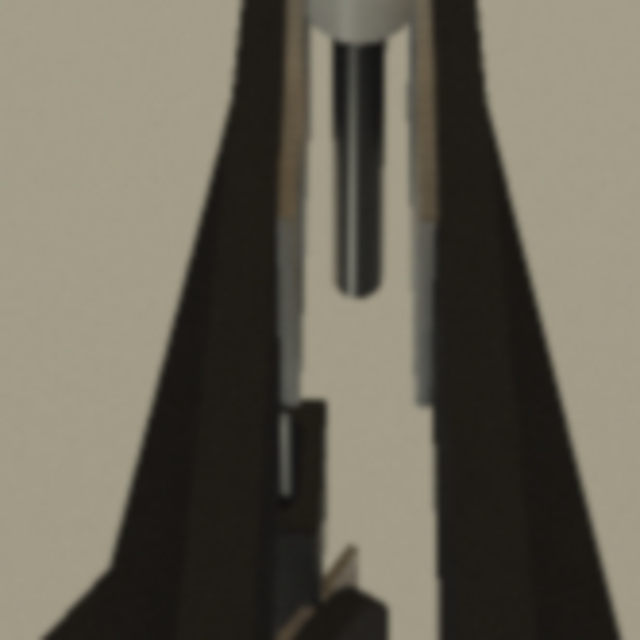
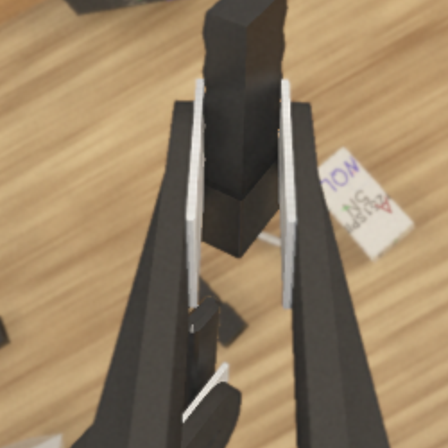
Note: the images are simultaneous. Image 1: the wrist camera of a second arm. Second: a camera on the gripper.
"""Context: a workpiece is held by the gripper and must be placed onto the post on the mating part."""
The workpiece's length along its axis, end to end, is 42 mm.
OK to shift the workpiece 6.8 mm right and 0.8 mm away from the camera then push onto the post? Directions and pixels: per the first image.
Not yet. Tilt the workpiece's tail end 5° away from the camera, pivoting on its leading end. Then make that move, and slide it straight on.
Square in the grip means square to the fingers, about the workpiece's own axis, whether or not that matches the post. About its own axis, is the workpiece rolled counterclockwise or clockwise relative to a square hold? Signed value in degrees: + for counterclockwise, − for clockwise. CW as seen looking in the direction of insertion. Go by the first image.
-30
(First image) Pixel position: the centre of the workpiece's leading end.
(274, 460)
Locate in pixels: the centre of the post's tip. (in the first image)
(358, 257)
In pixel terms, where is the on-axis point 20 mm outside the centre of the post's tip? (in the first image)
(357, 415)
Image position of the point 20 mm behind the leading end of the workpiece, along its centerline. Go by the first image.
(278, 608)
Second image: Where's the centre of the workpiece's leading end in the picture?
(239, 221)
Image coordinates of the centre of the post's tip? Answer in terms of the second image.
(201, 310)
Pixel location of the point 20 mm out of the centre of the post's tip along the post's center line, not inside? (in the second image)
(206, 224)
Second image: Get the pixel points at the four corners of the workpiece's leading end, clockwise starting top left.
(239, 185), (283, 205), (239, 261), (194, 239)
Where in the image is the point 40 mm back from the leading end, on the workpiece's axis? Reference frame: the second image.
(246, 14)
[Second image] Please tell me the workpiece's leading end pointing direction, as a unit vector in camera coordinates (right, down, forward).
[-0.01, 0.85, 0.53]
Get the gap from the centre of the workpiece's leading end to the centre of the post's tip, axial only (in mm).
25.0 mm
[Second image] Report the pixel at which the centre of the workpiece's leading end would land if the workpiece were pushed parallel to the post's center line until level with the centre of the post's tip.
(231, 332)
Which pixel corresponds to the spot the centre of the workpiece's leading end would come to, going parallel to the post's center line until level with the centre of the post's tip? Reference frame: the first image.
(267, 266)
